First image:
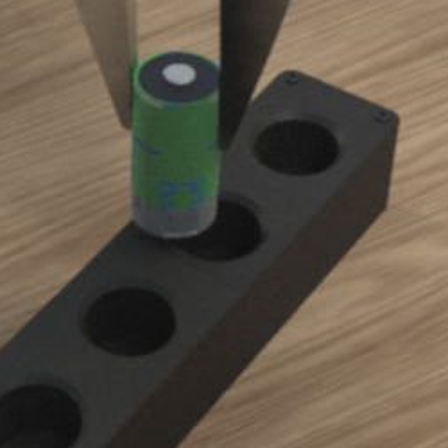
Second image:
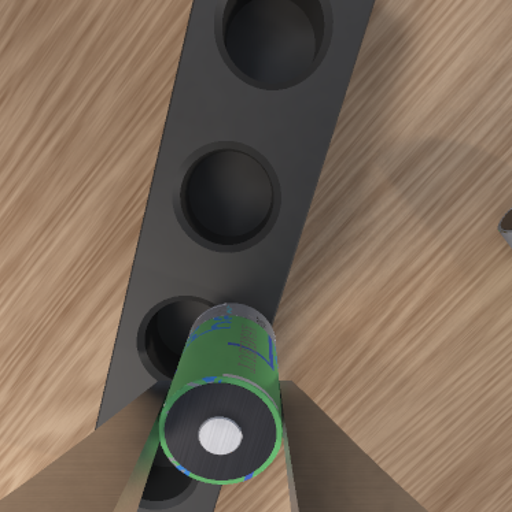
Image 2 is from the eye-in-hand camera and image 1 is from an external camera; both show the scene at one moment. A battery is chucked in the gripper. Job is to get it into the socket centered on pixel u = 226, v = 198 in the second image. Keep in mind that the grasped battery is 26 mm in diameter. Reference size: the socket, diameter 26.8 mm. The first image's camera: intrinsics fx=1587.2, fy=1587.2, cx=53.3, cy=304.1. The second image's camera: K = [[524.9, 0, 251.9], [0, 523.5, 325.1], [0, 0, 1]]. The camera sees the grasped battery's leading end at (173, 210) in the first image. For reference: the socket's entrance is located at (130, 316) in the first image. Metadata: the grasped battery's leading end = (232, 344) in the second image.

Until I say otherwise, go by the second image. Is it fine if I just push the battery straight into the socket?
No. Tilt the battery's tail end 3° toward the top of the picture, pivoting on its tip. Shift the battery 1.2 mm left and 42.1 mm toward the top of the picture. Then guide it straight in.
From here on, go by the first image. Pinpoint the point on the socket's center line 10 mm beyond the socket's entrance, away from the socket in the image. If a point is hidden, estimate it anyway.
(129, 293)
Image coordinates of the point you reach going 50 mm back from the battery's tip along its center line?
(179, 76)
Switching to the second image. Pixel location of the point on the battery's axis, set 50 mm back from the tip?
(220, 433)
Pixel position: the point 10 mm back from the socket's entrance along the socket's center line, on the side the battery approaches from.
(224, 200)
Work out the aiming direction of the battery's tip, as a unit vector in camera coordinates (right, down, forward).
[0.01, -0.34, 0.94]
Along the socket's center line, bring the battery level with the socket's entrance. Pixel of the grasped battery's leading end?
(232, 340)
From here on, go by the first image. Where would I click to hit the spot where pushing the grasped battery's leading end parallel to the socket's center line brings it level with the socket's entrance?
(173, 218)
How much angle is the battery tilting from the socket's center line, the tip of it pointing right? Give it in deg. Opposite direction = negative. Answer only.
-2
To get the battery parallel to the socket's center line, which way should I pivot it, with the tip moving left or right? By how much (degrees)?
right, 2°
